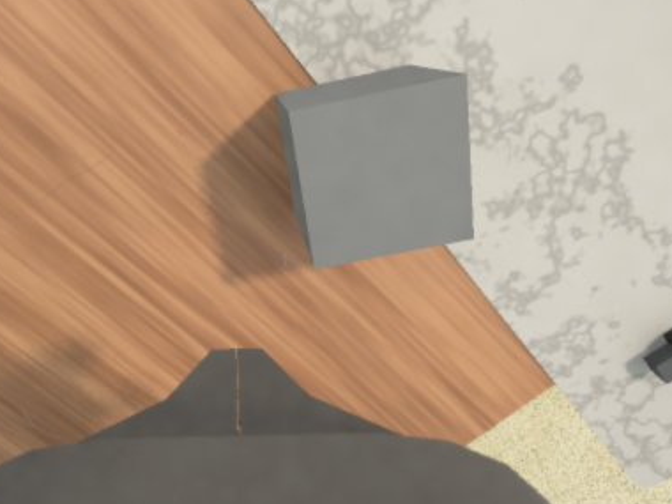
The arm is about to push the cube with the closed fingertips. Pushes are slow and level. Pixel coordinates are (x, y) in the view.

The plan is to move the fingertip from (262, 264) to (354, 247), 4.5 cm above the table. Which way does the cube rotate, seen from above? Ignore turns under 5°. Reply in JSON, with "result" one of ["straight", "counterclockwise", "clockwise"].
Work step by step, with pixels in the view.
In the view, it goes mostly right.
The center of mass is at (365, 160). Projected to the push's height, it's at (378, 172).
The push's line passes below the center of mass.
Pushing right, below the center of mass, turns it counterclockwise.
Answer: {"result": "counterclockwise"}
